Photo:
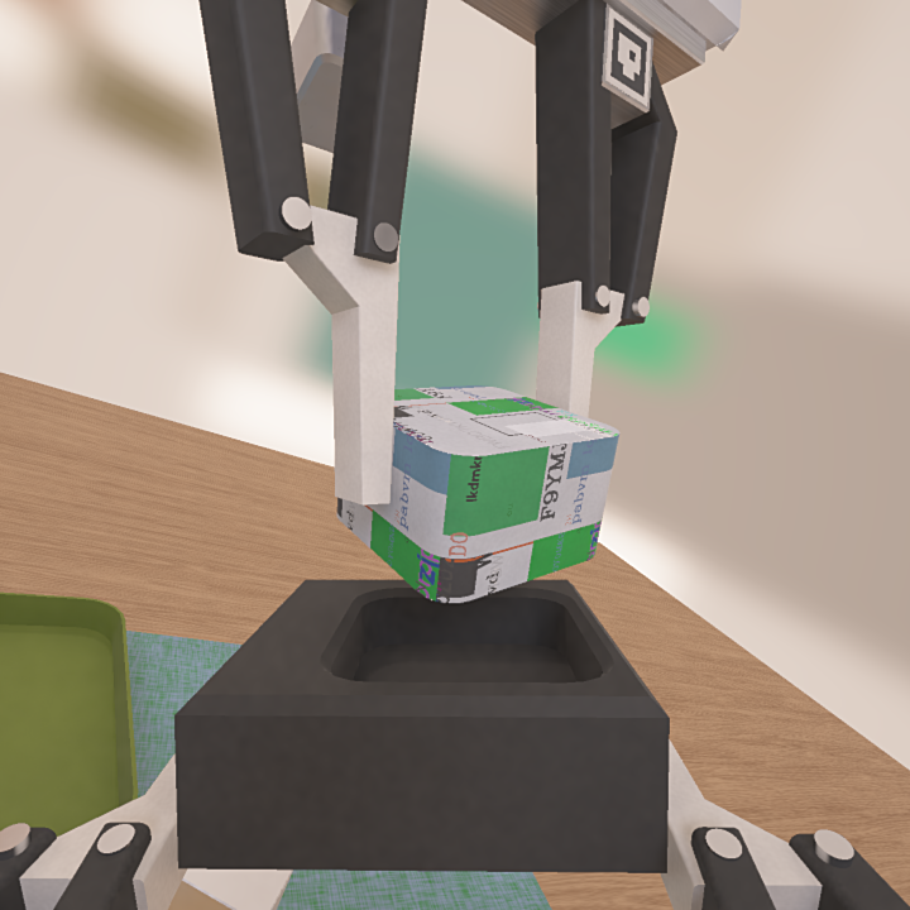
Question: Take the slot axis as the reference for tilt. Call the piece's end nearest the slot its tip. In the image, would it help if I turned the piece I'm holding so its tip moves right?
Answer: Yes
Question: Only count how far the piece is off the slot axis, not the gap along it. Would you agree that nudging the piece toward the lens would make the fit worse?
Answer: No
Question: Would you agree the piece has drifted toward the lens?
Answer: No
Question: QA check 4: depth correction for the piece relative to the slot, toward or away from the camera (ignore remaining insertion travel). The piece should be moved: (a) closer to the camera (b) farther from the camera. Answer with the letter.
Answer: a
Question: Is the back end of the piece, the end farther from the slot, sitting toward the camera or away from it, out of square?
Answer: Toward the camera
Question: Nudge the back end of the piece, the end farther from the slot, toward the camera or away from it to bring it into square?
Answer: Away from it
